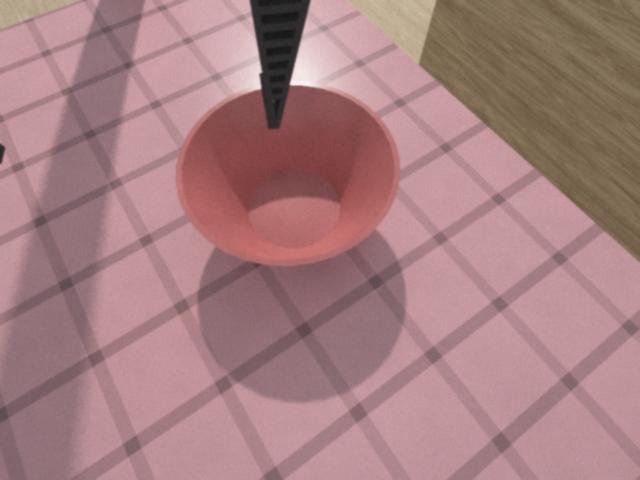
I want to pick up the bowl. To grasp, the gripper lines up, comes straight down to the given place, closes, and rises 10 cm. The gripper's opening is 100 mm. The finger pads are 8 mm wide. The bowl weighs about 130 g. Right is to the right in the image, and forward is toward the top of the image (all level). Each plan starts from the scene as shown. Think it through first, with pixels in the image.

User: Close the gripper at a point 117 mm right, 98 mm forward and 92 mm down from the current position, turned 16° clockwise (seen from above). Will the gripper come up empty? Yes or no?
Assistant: Open fingertips: (316, 111) and (455, 123)
Their height above the table: 32 mm
Way in: a finger hits the bowl at (315, 84).
Answer: Yes

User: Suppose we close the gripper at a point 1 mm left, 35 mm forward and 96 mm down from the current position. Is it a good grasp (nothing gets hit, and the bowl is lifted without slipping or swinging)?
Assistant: Open fingertips: (132, 204) and (286, 183)
Their height above the table: 29 mm
Way in: clear.
The fingers overlap it by 28 mm from their tips.
Width at the pads: 18 mm
Once gripped, the pads press on it about 20° from head-on.
Weight: about 130 g
Center of mass: (292, 190), 57 mm horizontally from the middle of where it's gripped
That's more twist than the pads can resist.
Answer: No
